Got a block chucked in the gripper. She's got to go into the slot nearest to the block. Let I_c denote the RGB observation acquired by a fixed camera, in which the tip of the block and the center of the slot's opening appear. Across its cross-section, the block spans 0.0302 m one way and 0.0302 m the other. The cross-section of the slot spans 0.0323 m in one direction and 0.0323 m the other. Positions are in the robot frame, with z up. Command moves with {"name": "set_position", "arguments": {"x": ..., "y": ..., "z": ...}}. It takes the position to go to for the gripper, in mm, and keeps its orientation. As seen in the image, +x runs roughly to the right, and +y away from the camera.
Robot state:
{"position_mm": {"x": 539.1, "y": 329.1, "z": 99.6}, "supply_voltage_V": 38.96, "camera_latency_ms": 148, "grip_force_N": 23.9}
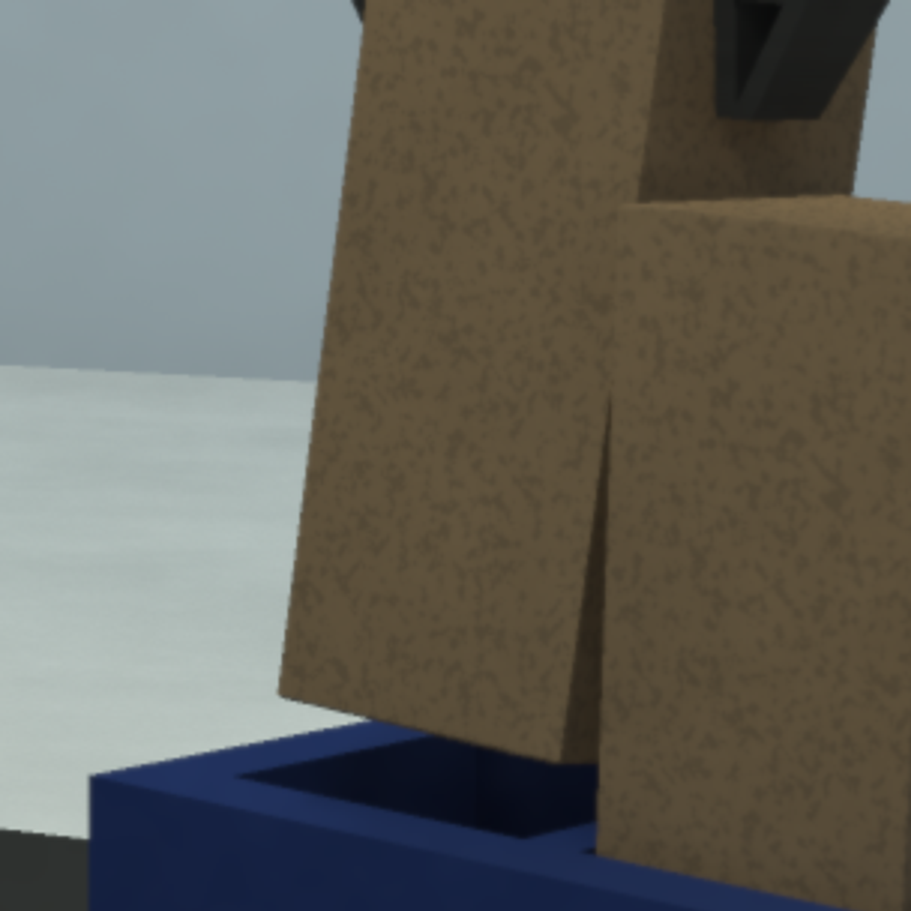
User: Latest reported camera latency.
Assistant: 148 ms

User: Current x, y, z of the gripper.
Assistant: {"x": 539.1, "y": 329.1, "z": 99.6}

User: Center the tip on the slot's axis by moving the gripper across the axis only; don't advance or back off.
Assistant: {"name": "set_position", "arguments": {"x": 536.1, "y": 333.1, "z": 99.6}}
